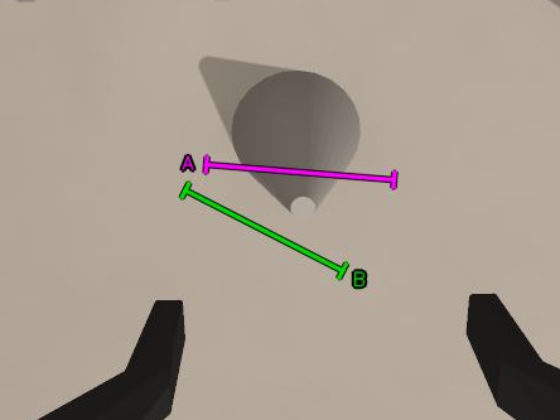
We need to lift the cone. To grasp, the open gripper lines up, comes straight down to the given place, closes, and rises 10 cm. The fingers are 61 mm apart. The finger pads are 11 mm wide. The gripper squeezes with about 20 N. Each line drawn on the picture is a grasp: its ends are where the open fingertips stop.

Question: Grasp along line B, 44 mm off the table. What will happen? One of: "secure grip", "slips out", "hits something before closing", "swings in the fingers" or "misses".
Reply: misses
